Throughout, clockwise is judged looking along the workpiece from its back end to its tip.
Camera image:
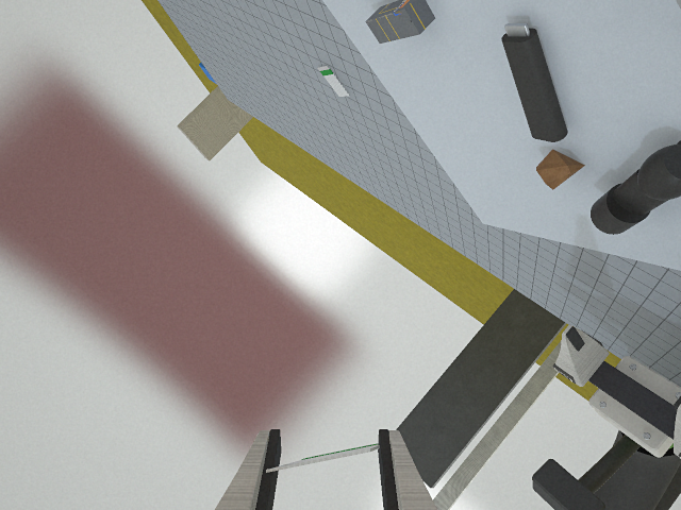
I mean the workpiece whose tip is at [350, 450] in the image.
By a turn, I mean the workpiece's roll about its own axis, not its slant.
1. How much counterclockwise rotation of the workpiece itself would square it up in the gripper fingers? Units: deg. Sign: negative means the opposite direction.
-11

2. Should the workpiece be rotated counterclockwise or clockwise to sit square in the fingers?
Clockwise
